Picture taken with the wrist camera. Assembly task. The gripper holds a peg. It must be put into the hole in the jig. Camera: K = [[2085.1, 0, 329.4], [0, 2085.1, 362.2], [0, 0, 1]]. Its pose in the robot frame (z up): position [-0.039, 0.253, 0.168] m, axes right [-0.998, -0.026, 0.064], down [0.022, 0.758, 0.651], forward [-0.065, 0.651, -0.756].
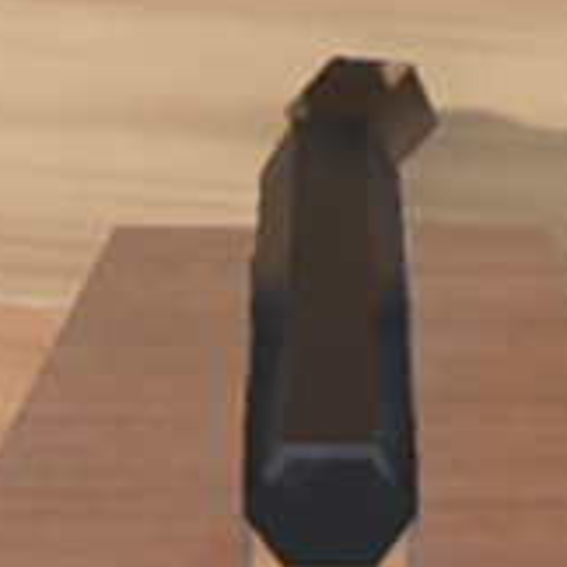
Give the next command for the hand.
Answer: Swing the peg's tail end 3 degrees right and 9 degrees away from the camera, pivoting on its tip. Roll it 8 degrees clockwise, as seen from its tail end. Move the peg 2.1 mm right and 2.1 mm toward the camera. Then push it straight in.

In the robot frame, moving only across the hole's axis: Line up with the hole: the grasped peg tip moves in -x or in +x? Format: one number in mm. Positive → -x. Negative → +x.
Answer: +1.8

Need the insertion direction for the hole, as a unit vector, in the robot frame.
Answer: [0.00, 0.00, -1.00]

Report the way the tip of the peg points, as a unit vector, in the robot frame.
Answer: [-0.07, 0.15, -0.99]

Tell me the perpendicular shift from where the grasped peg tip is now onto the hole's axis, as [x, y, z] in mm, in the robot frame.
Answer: [-1.8, -2.3, 0.0]

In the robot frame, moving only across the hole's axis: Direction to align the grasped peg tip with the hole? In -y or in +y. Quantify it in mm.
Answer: -y, 2.3 mm
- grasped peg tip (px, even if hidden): [329, 168]
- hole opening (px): [362, 117]
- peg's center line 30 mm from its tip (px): [329, 480]
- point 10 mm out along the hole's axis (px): [376, 226]
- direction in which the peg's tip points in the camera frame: [0.00, -0.53, 0.85]
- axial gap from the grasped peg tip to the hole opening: 1.6 mm
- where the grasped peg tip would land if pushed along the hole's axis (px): [328, 152]
